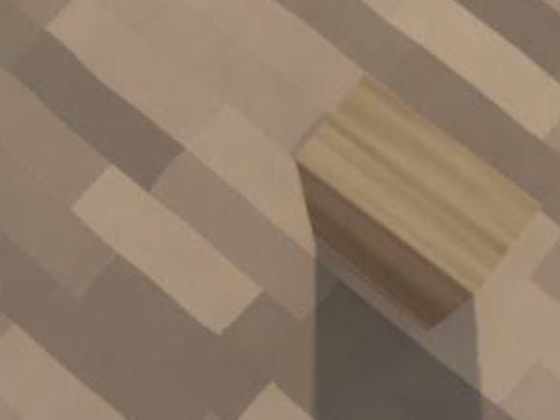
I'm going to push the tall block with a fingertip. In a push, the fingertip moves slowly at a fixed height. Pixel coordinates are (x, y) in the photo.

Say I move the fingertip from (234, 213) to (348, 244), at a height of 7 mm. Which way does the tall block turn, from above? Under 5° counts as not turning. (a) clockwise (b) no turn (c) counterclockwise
b
